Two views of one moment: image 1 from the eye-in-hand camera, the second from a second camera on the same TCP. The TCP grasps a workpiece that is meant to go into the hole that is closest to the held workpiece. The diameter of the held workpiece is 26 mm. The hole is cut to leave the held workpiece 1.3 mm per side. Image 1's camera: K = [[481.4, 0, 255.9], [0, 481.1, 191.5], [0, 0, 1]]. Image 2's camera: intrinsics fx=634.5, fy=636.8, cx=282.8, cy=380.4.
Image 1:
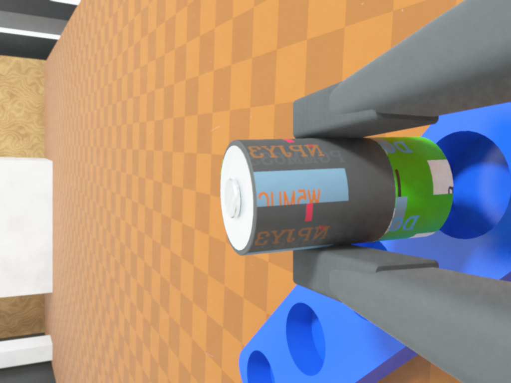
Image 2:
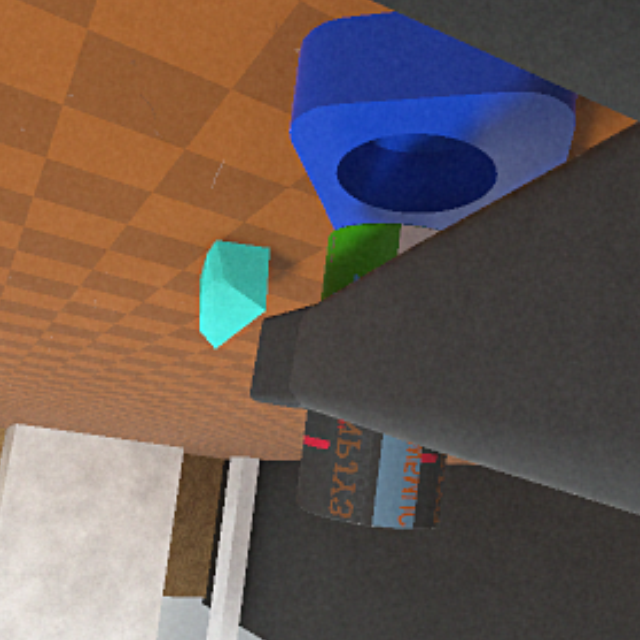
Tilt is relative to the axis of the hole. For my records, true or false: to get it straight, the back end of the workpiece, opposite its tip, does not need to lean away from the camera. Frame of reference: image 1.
True
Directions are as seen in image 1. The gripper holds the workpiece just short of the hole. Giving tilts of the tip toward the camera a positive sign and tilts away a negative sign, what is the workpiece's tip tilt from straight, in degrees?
+8°
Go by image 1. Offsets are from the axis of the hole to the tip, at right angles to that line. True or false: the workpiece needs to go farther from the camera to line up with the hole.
False
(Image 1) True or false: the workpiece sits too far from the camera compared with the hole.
True
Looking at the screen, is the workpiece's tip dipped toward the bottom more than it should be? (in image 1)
No
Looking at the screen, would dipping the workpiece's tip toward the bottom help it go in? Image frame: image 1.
Yes
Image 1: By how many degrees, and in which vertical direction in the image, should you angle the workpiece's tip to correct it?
3° down
